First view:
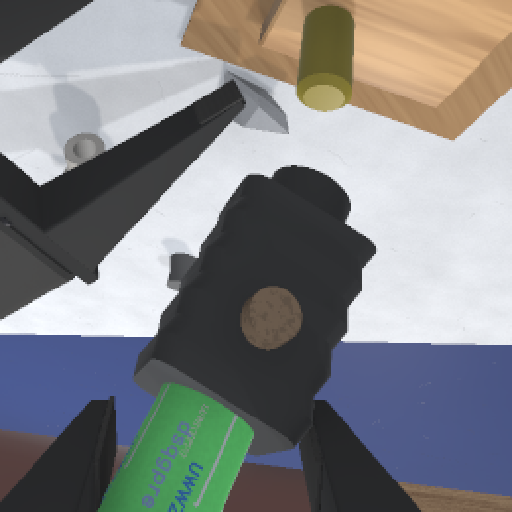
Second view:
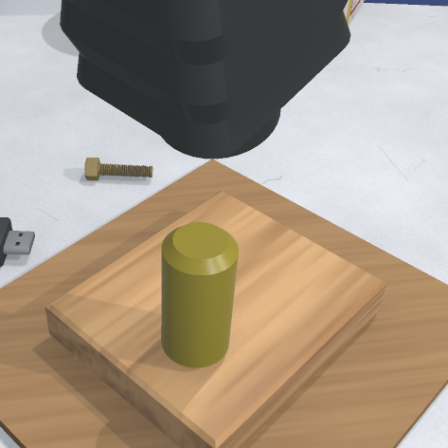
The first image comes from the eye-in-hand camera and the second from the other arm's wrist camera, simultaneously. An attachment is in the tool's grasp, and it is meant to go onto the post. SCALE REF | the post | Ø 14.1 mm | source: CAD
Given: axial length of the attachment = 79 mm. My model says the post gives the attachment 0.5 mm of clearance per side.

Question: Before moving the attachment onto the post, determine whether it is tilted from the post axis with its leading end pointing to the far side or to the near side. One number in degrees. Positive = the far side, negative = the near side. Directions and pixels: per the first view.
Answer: 2
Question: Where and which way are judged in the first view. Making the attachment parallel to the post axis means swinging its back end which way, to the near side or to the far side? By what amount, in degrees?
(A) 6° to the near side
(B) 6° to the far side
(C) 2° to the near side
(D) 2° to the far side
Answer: D
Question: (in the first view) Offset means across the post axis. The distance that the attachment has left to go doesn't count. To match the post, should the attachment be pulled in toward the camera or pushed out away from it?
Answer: Pulled in
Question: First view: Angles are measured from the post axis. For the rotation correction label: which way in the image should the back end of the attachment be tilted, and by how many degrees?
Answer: Right, 17°
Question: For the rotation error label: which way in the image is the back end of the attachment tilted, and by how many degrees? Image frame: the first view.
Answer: Left, 17°
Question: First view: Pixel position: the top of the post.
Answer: (323, 98)
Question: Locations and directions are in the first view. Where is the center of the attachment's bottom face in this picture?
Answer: (310, 193)
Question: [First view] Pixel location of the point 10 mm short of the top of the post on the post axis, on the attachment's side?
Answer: (321, 128)
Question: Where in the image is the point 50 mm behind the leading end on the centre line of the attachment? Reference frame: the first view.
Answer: (212, 399)
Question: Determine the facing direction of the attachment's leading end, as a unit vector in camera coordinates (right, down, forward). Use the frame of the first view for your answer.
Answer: [0.44, -0.70, 0.56]
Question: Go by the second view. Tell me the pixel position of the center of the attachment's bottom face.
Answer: (217, 111)
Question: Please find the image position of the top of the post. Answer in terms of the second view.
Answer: (200, 240)
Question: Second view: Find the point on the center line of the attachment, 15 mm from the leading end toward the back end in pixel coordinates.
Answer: (209, 32)
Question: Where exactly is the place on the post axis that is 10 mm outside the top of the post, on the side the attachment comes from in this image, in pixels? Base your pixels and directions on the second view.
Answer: (202, 196)
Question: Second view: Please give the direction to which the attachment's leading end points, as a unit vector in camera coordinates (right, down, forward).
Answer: [0.14, 0.56, 0.81]
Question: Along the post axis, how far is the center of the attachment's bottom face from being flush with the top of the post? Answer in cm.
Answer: 2.8 cm
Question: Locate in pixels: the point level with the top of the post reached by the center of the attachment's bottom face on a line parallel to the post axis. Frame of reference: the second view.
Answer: (208, 247)
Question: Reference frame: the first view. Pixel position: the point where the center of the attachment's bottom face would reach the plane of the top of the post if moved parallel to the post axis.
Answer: (317, 103)
